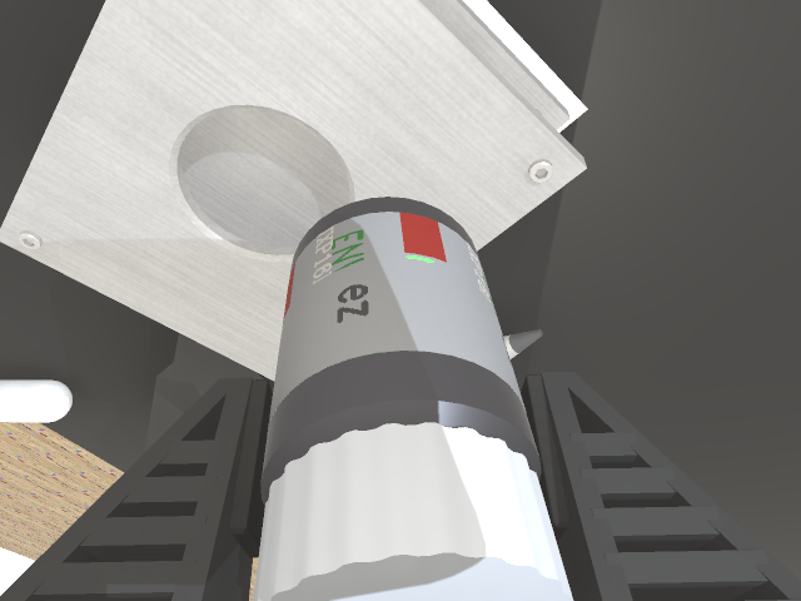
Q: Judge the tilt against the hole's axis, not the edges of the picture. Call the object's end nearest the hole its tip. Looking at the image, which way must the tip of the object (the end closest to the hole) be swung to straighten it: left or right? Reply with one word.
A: right
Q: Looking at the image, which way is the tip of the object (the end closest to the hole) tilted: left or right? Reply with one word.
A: left
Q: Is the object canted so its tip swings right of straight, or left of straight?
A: Left
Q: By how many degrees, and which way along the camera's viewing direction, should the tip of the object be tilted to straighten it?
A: 8° toward the camera
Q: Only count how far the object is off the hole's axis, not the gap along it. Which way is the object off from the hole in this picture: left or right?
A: right
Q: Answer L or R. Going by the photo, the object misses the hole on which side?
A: R
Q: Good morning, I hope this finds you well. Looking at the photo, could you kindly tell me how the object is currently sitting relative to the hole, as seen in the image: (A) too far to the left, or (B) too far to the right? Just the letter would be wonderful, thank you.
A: B
